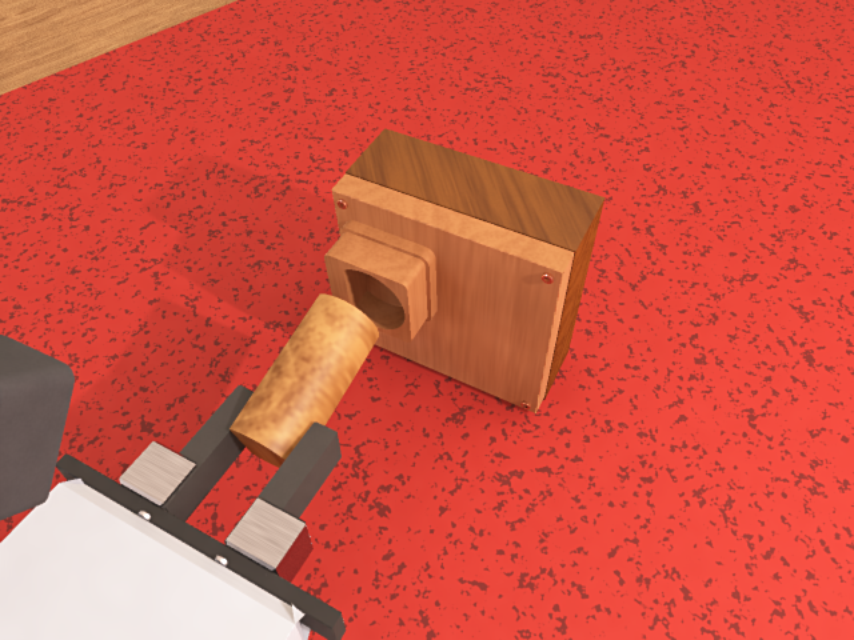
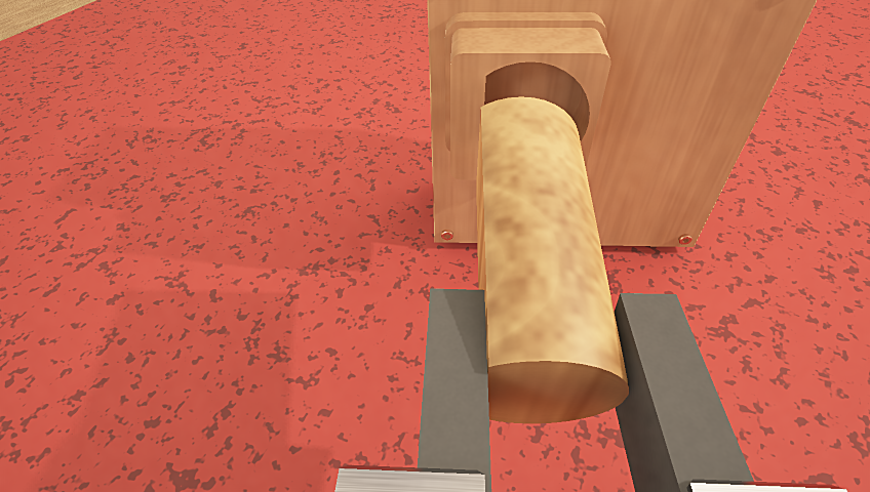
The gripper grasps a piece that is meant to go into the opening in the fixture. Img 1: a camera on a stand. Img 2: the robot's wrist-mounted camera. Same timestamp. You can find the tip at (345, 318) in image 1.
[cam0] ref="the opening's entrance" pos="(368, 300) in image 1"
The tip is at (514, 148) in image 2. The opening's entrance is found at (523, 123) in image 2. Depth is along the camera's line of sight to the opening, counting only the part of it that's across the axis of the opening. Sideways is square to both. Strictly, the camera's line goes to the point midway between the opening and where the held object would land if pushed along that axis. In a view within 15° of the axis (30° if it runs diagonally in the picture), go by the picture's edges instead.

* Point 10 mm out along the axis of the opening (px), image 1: (357, 316)
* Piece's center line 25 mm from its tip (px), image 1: (315, 364)
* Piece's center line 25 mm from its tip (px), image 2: (520, 221)
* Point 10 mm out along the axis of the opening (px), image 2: (525, 143)
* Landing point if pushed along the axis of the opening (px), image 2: (511, 119)
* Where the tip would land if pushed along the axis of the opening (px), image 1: (361, 296)

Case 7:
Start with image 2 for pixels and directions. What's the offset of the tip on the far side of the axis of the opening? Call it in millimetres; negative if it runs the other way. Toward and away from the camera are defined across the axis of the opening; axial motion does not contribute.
-1.8

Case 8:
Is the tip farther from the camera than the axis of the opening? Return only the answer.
No

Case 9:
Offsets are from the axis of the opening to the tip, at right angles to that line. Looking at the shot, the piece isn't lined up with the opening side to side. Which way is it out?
Left

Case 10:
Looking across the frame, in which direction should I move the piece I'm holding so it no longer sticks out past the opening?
To the right.

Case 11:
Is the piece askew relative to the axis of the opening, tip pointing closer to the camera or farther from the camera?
Closer

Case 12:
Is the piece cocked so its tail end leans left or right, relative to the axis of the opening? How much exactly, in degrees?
1 degree left

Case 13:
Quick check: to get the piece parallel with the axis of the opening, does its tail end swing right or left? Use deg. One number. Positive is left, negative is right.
-1

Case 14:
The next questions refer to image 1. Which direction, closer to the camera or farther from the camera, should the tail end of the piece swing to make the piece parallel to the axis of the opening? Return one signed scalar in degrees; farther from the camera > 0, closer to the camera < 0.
-7

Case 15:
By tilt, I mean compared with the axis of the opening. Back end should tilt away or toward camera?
toward
